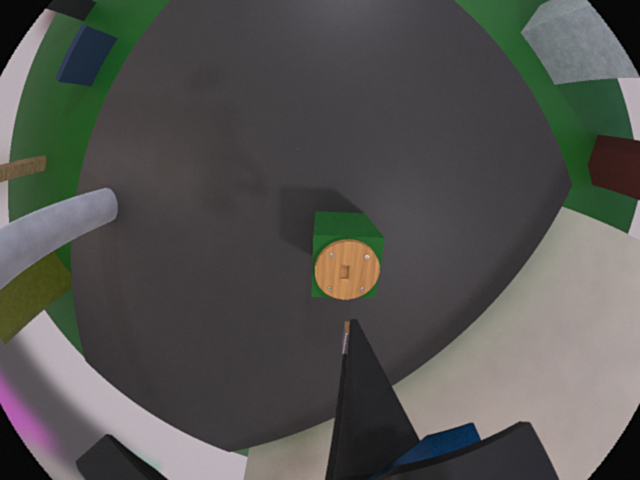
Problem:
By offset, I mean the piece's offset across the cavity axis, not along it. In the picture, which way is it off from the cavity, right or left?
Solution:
left
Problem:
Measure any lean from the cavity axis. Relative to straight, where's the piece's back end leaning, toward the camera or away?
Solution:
It's leaning toward the camera.
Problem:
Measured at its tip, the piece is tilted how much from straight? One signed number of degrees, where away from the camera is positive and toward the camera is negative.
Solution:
+21°
